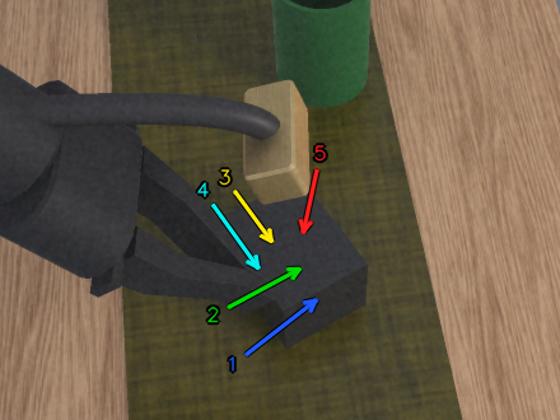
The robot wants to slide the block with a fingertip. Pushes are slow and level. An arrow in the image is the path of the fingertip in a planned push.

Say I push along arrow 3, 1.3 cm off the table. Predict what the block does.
It slides along with almost no turn.
